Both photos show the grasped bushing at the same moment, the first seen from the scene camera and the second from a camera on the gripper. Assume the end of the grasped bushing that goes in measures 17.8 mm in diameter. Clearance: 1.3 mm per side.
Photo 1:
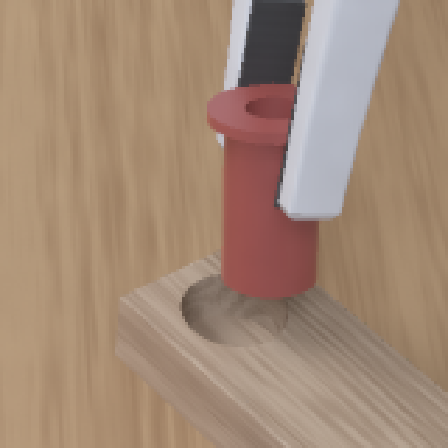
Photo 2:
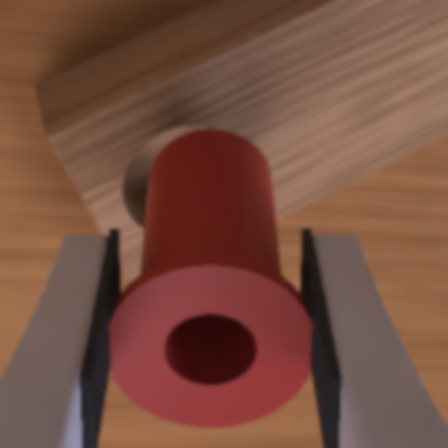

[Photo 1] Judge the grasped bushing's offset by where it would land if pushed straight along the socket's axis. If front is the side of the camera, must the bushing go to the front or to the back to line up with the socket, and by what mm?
To the front, 1.2 mm.
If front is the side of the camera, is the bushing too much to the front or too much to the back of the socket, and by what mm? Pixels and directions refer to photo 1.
Too much to the back, 1.2 mm.
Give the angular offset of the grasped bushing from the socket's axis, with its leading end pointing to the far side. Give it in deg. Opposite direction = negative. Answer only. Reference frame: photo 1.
-14
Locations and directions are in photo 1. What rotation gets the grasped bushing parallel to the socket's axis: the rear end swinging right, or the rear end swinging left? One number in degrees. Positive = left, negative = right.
-7
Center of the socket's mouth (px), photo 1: (234, 310)
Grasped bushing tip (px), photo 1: (269, 276)
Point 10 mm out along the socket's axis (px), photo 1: (240, 268)
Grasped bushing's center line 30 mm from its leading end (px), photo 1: (274, 118)
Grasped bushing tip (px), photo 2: (210, 181)
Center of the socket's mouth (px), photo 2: (187, 181)
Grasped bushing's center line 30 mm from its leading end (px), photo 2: (210, 337)
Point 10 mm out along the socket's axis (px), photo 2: (205, 222)
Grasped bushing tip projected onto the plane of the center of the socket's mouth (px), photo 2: (195, 150)
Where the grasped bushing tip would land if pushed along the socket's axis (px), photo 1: (263, 310)
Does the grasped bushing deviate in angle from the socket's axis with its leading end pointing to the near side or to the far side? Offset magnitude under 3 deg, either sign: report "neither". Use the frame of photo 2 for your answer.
Far side
